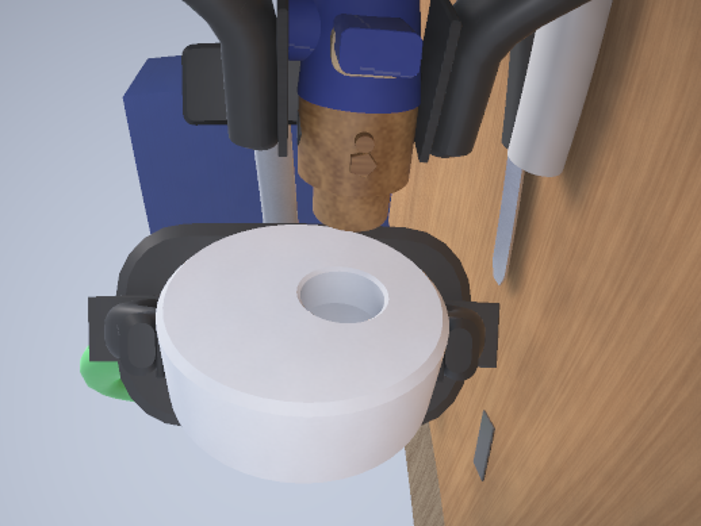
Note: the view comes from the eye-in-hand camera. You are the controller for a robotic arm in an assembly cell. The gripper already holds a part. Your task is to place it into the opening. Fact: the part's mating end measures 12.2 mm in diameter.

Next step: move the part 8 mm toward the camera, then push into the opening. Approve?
Yes. It's already straight, so go ahead.
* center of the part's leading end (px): x=349, y=213
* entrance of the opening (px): x=342, y=293
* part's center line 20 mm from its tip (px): x=358, y=97
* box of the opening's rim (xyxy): [300, 268, 385, 320]
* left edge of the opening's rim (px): x=300, y=288
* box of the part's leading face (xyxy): [314, 196, 385, 231]
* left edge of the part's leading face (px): x=314, y=209
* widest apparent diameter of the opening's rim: 85 px
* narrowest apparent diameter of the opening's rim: 51 px
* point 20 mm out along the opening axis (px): x=353, y=183
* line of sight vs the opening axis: 52°
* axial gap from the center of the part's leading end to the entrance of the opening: 11 mm
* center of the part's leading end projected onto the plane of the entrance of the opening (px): x=344, y=266
